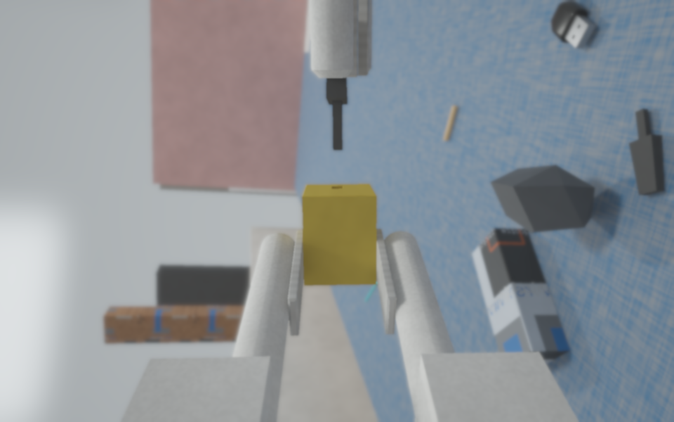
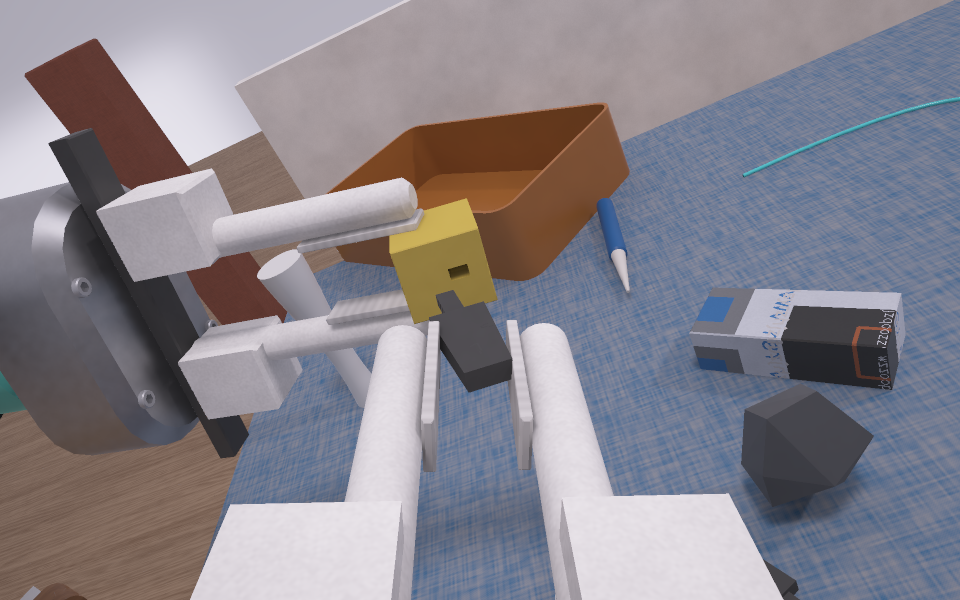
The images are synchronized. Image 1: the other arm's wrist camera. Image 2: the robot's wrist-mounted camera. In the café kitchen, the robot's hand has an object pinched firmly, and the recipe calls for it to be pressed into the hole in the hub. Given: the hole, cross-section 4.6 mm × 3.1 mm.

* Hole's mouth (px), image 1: [337, 187]
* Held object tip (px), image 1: [337, 150]
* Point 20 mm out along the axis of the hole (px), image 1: [336, 114]
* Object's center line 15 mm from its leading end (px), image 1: [337, 93]
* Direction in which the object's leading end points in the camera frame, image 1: [0.01, 1.00, 0.06]
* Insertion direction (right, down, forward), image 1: [0.01, 0.98, 0.20]
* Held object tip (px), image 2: [445, 297]
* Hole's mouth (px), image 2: [459, 272]
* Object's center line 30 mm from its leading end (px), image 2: [481, 359]
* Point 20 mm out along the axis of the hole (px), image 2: [468, 309]
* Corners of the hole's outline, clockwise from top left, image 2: [447, 269], [467, 263], [470, 275], [451, 281]
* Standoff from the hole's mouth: 10.7 mm
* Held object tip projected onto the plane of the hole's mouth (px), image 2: [441, 278]
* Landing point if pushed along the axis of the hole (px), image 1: [338, 189]

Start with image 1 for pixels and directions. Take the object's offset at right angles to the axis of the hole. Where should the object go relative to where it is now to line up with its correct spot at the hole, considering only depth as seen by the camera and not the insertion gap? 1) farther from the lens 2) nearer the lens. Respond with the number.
1

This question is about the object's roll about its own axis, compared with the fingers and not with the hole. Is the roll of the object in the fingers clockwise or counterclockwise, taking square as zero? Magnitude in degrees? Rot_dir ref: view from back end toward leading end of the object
Counterclockwise, 11 degrees

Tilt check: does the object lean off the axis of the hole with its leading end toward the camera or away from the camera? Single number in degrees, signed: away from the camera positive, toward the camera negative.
-8

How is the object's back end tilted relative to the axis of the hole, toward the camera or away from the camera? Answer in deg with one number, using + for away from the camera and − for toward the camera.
8

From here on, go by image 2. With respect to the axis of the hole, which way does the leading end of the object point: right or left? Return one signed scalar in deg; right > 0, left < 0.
-8

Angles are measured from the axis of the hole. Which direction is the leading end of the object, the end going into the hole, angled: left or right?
left
